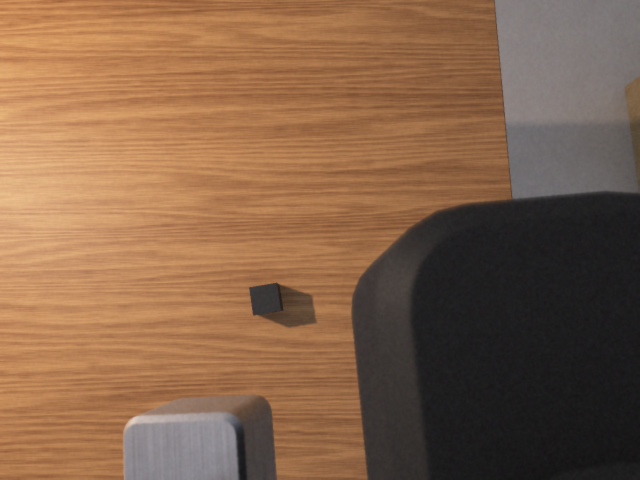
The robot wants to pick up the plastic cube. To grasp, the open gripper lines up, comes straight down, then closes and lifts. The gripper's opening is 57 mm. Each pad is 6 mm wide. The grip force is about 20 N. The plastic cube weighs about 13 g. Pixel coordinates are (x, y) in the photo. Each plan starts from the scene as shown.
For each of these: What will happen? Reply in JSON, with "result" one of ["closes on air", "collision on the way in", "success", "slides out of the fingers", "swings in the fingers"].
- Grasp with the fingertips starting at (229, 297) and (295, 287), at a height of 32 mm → {"result": "closes on air"}
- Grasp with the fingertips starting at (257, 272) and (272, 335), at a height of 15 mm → {"result": "success"}
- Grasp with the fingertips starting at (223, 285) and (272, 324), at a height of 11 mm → {"result": "slides out of the fingers"}
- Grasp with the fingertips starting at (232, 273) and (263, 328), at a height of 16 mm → {"result": "slides out of the fingers"}
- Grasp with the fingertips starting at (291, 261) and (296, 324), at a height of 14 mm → {"result": "closes on air"}
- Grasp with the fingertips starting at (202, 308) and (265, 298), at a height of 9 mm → {"result": "collision on the way in"}
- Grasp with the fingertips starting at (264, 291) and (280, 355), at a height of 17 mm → {"result": "collision on the way in"}
